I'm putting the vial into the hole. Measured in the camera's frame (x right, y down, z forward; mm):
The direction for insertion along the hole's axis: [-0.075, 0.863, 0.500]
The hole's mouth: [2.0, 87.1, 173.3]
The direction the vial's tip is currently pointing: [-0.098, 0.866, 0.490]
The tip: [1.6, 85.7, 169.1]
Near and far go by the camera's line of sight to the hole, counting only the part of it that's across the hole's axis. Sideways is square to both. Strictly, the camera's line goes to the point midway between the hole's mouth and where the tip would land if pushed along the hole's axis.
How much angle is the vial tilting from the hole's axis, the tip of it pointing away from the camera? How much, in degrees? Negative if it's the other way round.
-1
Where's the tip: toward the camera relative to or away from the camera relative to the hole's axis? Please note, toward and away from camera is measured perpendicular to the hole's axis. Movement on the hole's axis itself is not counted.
Toward
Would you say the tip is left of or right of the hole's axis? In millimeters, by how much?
Left, 0.2 mm
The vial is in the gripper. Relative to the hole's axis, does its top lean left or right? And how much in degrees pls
Right, 1°
